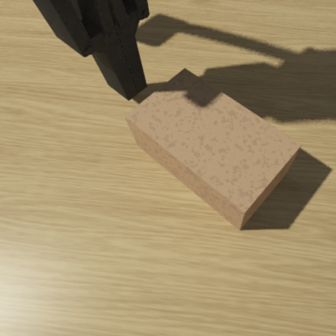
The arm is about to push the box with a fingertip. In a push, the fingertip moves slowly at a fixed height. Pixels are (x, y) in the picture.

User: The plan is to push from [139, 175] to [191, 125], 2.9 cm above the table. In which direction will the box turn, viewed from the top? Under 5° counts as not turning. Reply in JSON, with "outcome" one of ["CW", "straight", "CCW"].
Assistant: {"outcome": "CW"}
